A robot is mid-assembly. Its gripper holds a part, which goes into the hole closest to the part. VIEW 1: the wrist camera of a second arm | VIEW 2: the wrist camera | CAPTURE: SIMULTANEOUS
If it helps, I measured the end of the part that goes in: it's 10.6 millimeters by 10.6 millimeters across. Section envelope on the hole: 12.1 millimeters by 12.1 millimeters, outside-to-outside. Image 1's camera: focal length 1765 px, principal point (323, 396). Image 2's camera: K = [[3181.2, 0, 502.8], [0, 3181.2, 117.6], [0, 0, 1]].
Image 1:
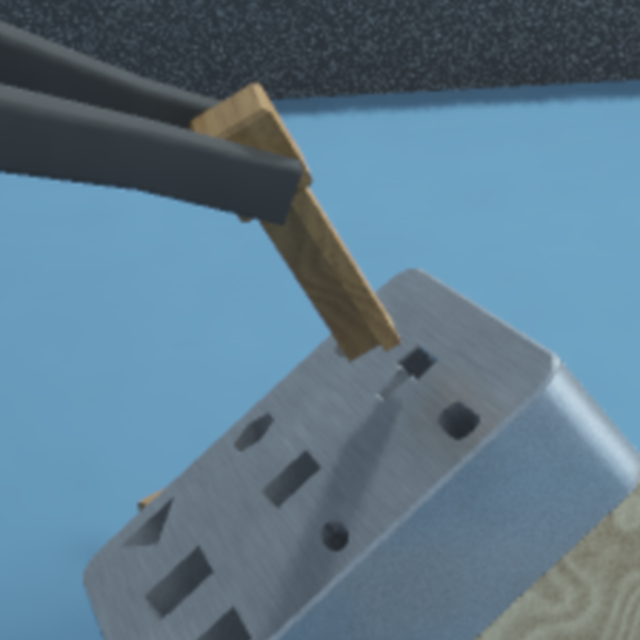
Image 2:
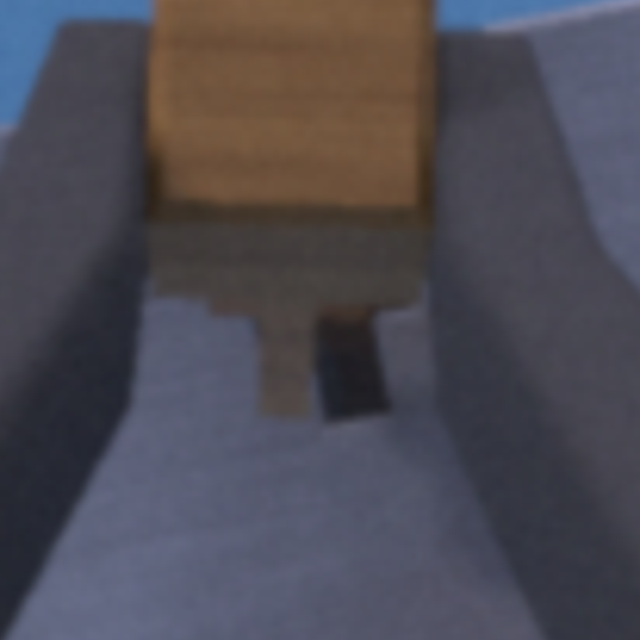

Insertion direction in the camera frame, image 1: [0.63, 0.68, 0.37]
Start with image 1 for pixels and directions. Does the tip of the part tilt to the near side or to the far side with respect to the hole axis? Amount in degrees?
8° to the far side
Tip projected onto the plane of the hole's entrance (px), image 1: (396, 371)
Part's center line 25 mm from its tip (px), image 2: (289, 240)
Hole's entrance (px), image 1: (403, 374)
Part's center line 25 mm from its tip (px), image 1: (308, 244)
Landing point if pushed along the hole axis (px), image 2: (298, 350)
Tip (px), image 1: (372, 344)
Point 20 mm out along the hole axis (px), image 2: (312, 308)
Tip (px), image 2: (286, 341)
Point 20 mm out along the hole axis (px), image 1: (337, 300)
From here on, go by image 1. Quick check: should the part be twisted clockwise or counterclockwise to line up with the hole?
counterclockwise
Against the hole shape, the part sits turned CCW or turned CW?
CW
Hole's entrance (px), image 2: (342, 335)
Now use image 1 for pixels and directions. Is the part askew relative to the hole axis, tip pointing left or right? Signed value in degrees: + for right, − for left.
-8
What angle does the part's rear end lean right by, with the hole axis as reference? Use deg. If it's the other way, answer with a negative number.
+8
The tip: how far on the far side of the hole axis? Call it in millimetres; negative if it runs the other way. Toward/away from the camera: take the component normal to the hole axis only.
+3.2
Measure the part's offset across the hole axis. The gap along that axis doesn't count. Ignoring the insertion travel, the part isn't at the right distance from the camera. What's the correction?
Bring it closer to the camera.
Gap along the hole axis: 7.6 mm
